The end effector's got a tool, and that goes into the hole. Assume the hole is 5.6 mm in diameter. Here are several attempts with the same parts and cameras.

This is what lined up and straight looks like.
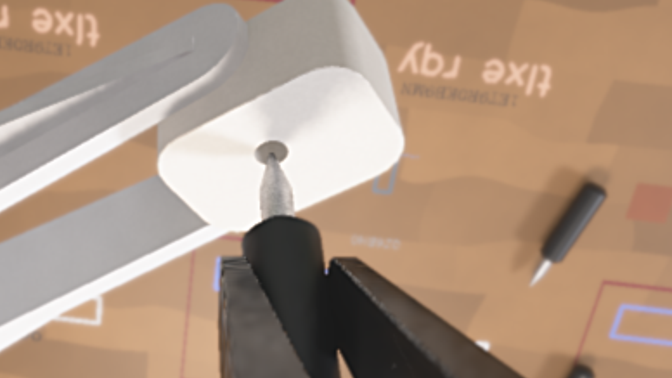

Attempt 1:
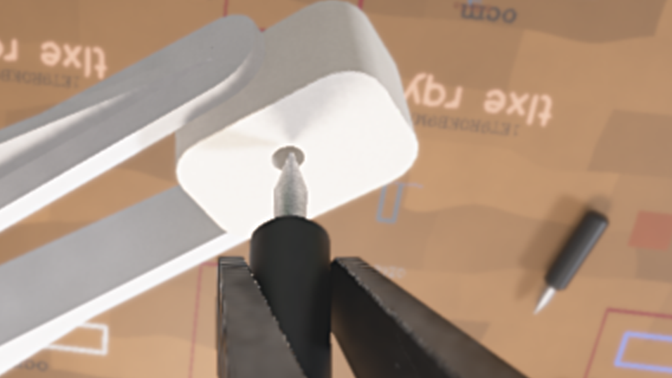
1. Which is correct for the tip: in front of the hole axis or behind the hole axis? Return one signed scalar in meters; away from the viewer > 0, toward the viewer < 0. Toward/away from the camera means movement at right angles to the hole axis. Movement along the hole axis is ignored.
-0.003
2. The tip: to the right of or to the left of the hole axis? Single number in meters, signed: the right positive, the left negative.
+0.001
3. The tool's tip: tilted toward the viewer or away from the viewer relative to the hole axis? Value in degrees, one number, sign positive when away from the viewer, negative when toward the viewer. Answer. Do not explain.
-2
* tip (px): (291, 153)
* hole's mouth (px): (287, 158)
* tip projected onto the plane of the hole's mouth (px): (290, 146)
